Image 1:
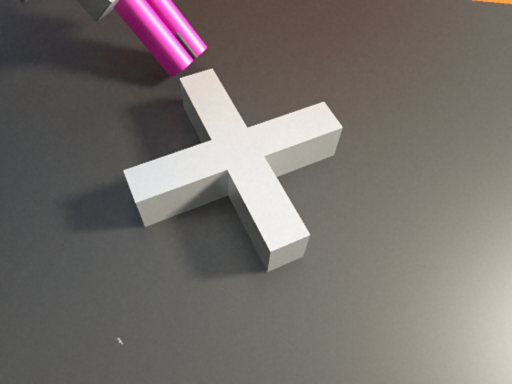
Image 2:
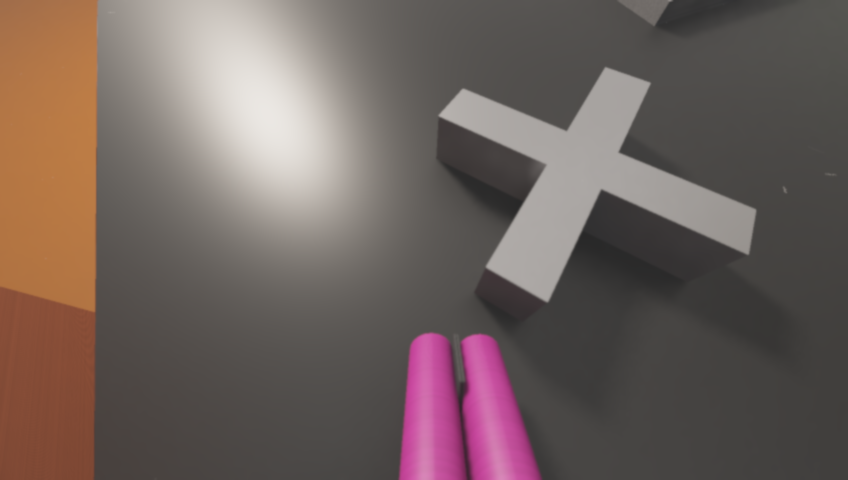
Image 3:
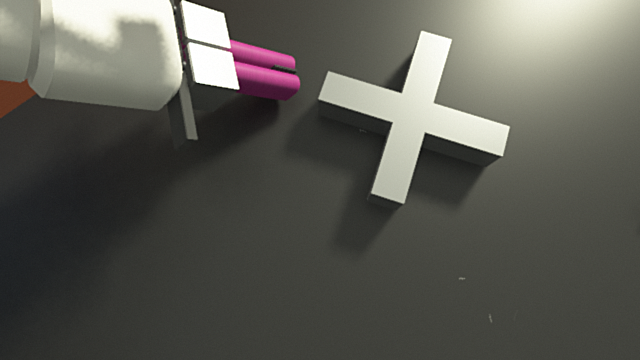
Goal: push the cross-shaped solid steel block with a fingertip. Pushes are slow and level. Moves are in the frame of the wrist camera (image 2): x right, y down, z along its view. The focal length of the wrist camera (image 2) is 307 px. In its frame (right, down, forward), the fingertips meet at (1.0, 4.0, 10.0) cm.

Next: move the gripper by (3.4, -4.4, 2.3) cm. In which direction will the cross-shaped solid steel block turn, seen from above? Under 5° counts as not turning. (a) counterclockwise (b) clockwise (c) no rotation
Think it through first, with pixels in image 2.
The push goes from (454, 361) to (533, 229).
In image 2, it goes mostly up.
The center of mass is at (568, 179). Projected to the push's height, it's at (565, 184).
The push's line passes through the center of mass.
Pushing up, through the center of mass, slides it with almost no turn.
Answer: c

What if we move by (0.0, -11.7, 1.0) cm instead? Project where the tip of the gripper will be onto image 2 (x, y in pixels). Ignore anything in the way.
(451, 25)
